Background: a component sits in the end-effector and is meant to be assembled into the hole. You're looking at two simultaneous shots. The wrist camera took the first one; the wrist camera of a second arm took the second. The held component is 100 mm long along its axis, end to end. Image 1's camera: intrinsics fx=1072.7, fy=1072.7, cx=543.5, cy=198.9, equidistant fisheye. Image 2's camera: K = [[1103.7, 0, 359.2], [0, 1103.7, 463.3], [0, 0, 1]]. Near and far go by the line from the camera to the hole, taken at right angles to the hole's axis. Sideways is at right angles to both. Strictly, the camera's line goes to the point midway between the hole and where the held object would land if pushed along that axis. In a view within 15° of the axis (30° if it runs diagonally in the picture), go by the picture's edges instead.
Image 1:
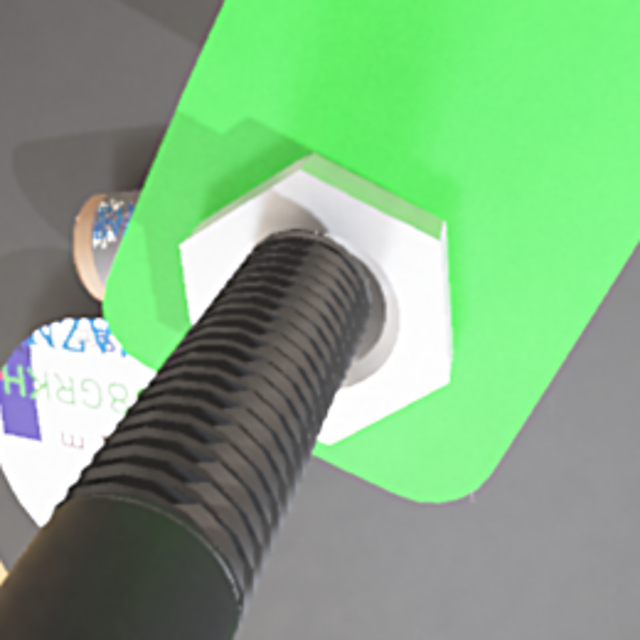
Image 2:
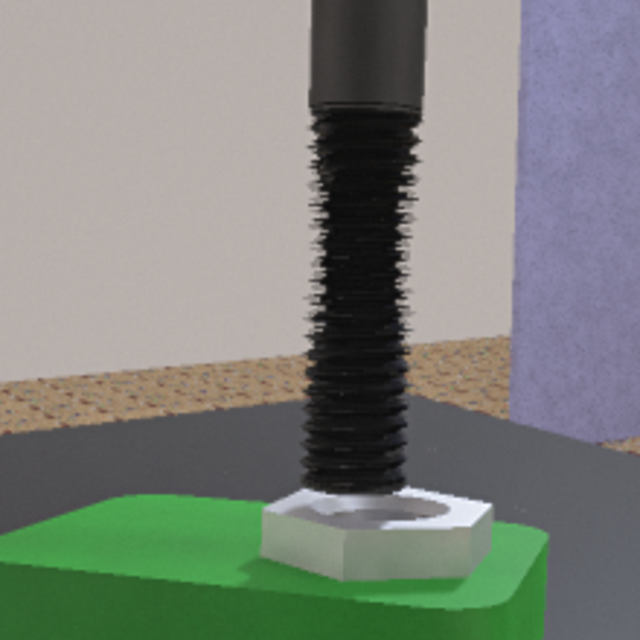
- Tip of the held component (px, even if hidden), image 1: x=304, y=293
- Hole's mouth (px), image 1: x=314, y=314
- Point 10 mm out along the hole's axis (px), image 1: x=295, y=353
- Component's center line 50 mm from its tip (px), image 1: x=143, y=571
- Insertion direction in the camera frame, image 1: [0.00, -0.32, 0.95]
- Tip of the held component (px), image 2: x=353, y=485
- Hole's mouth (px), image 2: x=380, y=506
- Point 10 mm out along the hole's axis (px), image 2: x=382, y=438
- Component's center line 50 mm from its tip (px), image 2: x=365, y=124
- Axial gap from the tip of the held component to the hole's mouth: 0.0032 m
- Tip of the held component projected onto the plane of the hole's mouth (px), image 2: x=353, y=507
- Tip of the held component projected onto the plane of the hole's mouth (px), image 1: x=310, y=282

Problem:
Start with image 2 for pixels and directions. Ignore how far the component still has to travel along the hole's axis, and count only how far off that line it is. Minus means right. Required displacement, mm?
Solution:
-3.9 mm

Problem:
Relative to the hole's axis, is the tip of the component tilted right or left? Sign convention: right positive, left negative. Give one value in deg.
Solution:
-0.4

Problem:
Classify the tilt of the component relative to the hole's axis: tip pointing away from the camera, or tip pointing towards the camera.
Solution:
Away

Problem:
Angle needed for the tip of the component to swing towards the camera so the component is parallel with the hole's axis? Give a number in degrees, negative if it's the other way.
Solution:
2.1

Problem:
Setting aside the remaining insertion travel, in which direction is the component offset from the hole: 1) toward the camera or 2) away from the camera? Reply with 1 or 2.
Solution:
1

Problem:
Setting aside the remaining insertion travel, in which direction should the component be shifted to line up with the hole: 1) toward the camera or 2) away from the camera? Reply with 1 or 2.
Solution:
2

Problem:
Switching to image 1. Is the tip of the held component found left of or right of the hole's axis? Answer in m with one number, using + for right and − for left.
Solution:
-0.0020
